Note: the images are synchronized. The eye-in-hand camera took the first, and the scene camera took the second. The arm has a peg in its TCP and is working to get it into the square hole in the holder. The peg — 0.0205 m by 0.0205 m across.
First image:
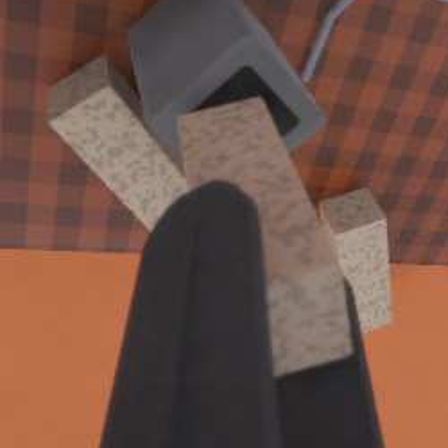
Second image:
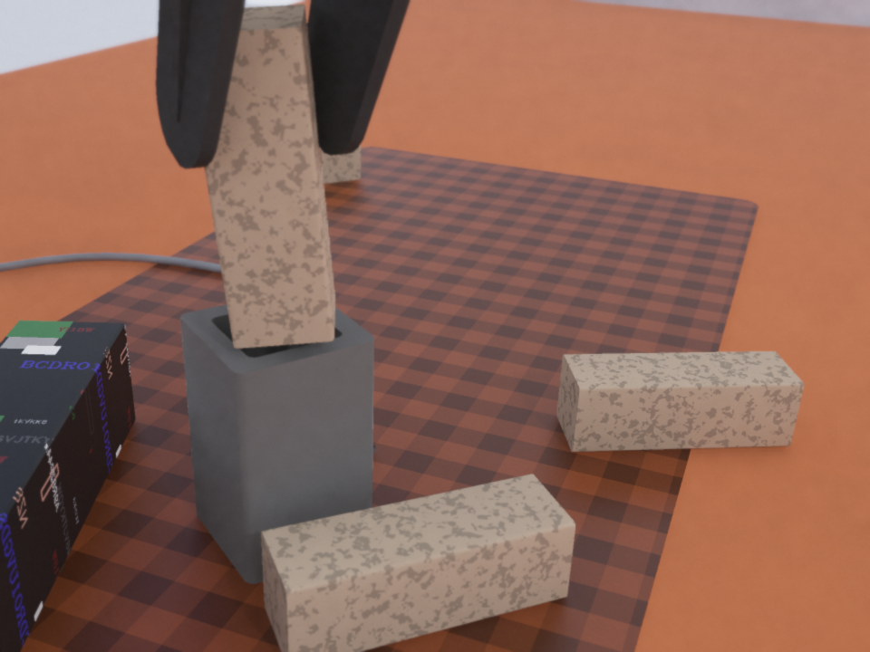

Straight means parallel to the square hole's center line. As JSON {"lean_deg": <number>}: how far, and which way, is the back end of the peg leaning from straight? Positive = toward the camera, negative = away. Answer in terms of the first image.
{"lean_deg": 5}
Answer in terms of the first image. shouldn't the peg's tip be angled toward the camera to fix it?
yes
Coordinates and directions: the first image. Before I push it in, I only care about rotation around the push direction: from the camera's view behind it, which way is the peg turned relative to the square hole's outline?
Clockwise
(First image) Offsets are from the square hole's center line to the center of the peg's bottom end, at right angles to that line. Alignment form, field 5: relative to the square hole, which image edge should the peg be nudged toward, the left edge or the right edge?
Right edge
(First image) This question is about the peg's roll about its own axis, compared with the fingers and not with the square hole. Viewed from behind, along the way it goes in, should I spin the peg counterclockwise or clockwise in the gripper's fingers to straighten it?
counterclockwise
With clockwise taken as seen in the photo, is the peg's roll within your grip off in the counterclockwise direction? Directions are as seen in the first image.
No
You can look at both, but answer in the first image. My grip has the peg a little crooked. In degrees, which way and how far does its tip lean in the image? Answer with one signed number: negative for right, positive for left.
-2°
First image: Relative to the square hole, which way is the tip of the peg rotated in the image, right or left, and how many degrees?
Right, 2 degrees
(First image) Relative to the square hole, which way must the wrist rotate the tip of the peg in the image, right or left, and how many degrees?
Left, 2 degrees
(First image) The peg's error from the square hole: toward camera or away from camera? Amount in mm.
Away from camera, 1.9 mm.
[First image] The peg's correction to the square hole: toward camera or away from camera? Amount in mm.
Toward camera, 1.9 mm.
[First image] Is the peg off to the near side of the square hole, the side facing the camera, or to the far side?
far
